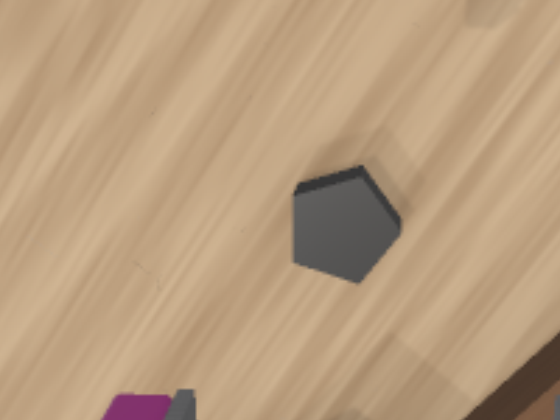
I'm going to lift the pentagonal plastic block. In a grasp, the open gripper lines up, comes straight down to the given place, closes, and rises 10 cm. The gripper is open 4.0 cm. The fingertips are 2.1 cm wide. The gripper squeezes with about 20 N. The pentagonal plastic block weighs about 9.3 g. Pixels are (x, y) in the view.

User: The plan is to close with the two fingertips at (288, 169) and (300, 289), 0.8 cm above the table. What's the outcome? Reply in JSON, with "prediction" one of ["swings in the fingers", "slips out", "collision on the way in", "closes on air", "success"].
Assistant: {"prediction": "success"}
